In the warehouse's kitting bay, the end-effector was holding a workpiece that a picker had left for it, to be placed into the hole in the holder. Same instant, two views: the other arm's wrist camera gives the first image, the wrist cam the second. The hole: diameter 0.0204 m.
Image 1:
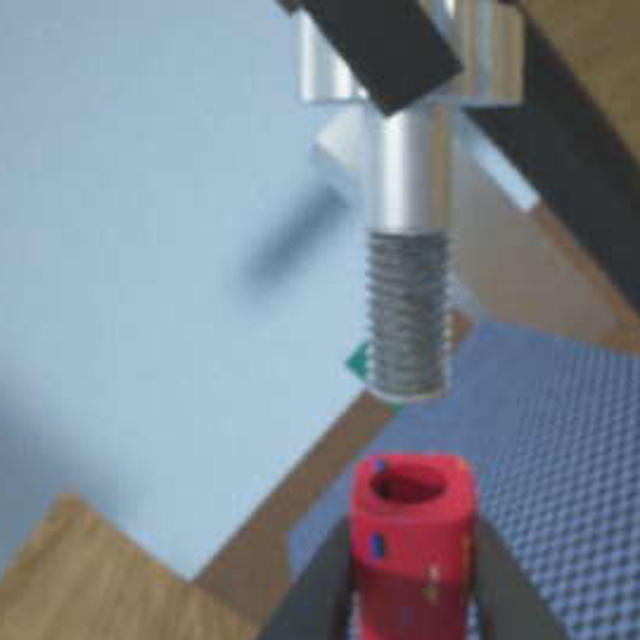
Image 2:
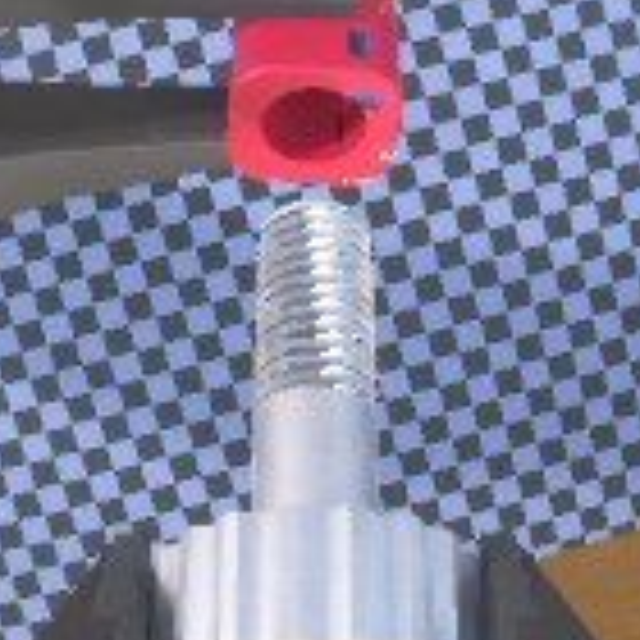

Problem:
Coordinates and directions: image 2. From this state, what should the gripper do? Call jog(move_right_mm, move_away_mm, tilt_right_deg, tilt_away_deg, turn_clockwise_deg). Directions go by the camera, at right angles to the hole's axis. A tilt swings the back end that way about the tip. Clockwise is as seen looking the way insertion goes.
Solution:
jog(0.0, 0.0, 0, 0, 0)
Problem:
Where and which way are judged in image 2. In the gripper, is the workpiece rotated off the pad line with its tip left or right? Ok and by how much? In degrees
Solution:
0°
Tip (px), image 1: (408, 387)
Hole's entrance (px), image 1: (408, 482)
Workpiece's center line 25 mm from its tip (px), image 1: (408, 284)
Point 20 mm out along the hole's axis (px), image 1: (408, 412)
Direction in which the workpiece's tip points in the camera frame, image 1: [0.00, 0.92, 0.39]
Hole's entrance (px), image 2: (314, 126)
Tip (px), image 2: (314, 233)
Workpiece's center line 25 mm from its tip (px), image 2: (314, 349)
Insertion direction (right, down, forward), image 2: [0.01, -0.79, 0.62]
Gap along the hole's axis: 26.6 mm
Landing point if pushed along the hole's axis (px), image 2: (314, 126)
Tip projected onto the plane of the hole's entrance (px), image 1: (408, 482)
